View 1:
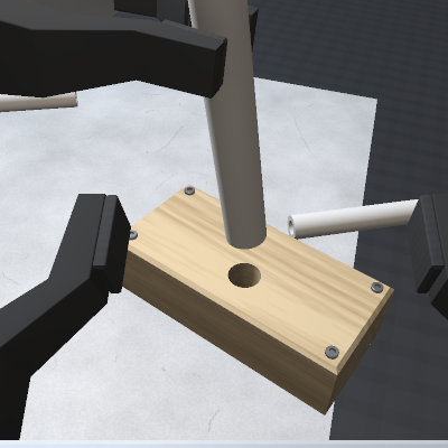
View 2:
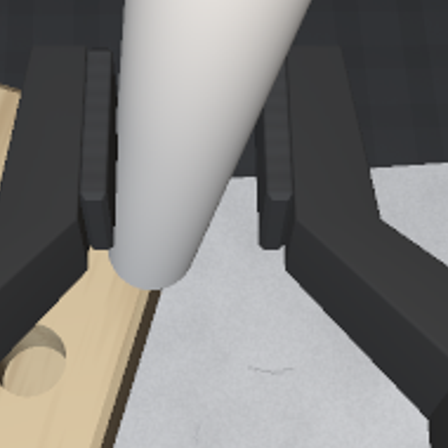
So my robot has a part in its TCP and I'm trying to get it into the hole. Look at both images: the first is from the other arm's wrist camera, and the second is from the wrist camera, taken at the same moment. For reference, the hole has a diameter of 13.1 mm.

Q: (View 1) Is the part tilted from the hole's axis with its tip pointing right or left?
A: Right
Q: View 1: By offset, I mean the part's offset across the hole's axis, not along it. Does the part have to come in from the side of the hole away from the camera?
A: No
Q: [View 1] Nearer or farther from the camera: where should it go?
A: farther
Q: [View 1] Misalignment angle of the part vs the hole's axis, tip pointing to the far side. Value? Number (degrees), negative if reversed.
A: 1
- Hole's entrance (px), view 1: [244, 275]
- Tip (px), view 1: [246, 234]
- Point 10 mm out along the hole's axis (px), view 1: [245, 257]
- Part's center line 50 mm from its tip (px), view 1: [228, 85]
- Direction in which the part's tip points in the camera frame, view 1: [0.06, 0.71, 0.70]
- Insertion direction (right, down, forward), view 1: [-0.08, 0.72, 0.69]
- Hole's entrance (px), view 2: [29, 359]
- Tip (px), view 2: [151, 246]
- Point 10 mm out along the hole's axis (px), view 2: [23, 345]
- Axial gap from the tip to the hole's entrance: 43 mm
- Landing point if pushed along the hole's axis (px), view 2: [150, 326]
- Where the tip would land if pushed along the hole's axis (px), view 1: [240, 320]
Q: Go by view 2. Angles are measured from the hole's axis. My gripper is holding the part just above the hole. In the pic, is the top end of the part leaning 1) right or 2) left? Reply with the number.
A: 1
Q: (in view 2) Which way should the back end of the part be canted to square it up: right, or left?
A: It should be canted left.
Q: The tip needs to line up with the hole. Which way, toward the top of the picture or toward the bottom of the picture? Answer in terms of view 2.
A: Down
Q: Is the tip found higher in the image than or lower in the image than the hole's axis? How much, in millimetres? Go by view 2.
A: Higher, 6 mm
